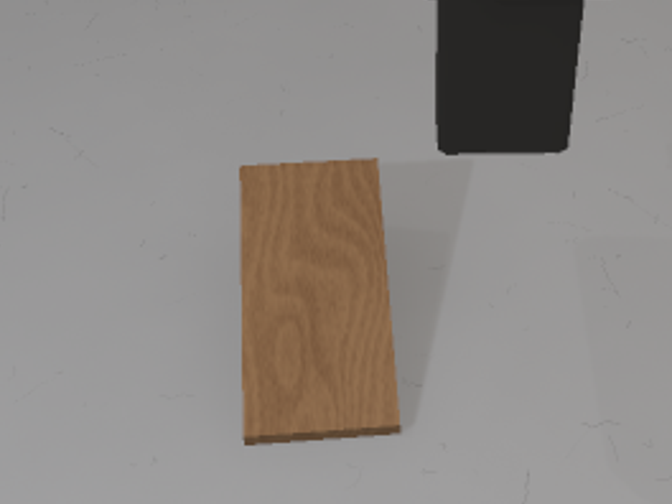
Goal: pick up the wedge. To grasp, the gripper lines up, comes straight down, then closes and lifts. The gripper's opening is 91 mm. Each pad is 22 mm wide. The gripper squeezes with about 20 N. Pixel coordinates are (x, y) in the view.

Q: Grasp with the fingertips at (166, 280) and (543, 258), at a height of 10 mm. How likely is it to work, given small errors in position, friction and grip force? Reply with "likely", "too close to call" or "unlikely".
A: likely
